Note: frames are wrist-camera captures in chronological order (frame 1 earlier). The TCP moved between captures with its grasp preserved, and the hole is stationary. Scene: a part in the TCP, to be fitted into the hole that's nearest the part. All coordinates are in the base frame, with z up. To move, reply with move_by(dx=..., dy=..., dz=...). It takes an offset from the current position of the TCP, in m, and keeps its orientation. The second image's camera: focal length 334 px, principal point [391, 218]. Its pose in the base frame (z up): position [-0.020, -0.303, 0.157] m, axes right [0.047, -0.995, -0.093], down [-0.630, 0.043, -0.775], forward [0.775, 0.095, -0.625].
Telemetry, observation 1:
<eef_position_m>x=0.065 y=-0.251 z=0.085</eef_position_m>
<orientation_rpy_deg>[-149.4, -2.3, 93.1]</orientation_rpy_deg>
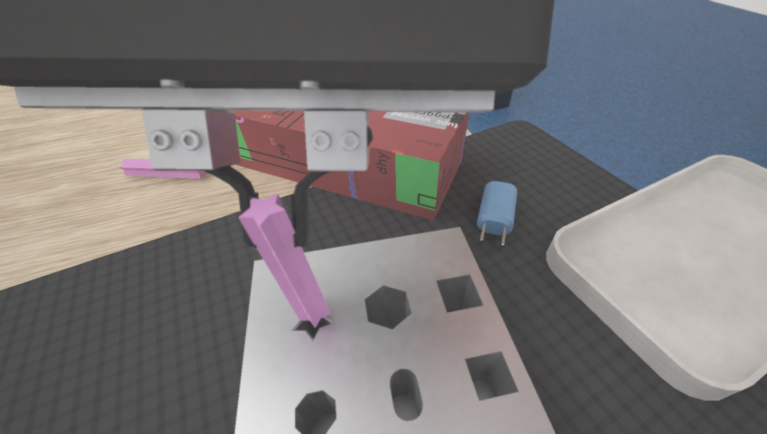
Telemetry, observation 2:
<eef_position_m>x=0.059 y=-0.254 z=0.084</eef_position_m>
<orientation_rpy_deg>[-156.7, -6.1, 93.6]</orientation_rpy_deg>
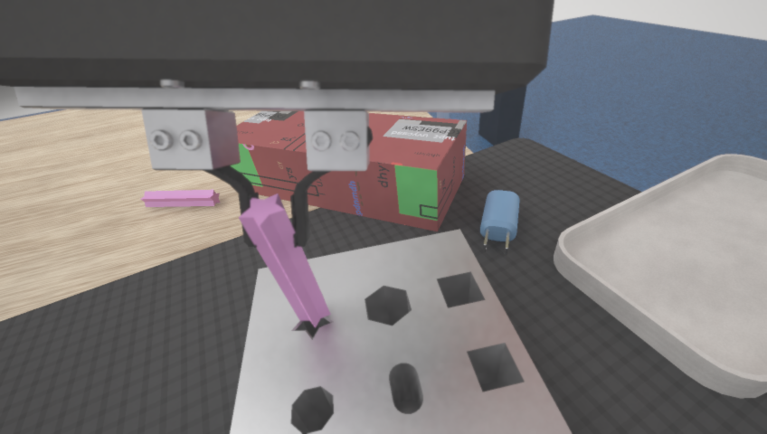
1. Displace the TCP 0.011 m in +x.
move_by(dx=0.011, dy=0.000, dz=0.000)

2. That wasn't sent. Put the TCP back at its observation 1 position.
move_by(dx=0.006, dy=0.003, dz=0.001)
